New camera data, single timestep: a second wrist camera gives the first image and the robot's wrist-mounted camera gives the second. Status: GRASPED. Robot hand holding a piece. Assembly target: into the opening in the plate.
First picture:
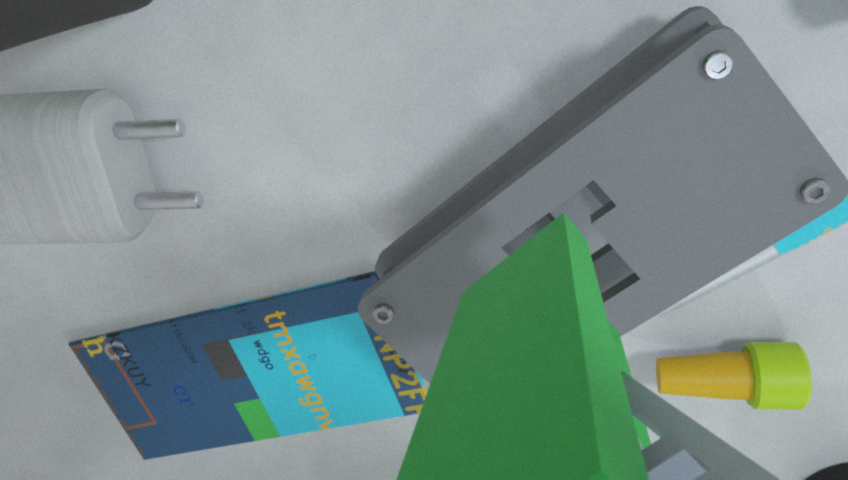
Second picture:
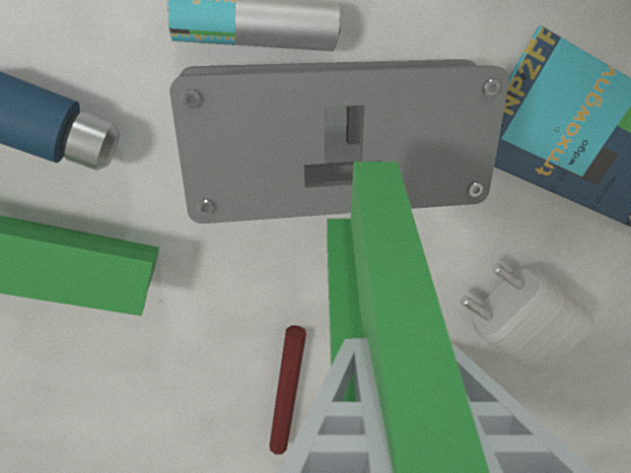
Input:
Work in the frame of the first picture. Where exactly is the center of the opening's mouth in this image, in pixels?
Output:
[582, 255]

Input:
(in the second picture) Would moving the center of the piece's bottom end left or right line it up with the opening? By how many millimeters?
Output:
2.2 mm left

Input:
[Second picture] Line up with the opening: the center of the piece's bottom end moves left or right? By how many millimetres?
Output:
2.2 mm left

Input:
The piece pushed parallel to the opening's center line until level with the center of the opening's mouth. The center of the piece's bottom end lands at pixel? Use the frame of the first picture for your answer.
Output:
[552, 236]

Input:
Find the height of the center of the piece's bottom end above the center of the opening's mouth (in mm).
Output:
24.7

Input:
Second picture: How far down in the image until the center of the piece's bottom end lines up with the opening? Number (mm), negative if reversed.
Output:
-7.2

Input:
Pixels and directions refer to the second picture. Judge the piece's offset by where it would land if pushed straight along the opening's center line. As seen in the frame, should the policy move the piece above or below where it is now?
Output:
Above

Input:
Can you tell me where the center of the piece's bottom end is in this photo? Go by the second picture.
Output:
[371, 201]

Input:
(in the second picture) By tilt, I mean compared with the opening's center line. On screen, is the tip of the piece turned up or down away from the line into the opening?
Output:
up

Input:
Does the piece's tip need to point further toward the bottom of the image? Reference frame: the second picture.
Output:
Yes

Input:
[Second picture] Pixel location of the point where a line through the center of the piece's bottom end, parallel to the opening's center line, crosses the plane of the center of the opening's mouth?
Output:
[350, 170]

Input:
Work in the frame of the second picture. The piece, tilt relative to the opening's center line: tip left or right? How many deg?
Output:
8.7° right

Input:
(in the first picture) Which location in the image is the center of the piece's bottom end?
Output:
[553, 302]

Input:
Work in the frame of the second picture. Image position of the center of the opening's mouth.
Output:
[343, 147]

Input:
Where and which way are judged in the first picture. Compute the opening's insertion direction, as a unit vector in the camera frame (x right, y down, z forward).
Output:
[0.15, -0.46, 0.88]

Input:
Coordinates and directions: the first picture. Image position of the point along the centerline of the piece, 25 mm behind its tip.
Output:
[556, 359]

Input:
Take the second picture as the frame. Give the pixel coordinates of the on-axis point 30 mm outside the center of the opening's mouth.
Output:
[370, 182]

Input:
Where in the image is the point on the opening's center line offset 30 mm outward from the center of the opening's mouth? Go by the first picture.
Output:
[591, 341]

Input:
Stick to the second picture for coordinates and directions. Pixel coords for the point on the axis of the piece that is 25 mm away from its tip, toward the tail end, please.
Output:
[383, 267]

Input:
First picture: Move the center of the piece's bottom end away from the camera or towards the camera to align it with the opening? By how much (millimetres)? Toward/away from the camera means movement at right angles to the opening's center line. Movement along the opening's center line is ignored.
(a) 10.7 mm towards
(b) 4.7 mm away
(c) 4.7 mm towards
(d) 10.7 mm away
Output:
b
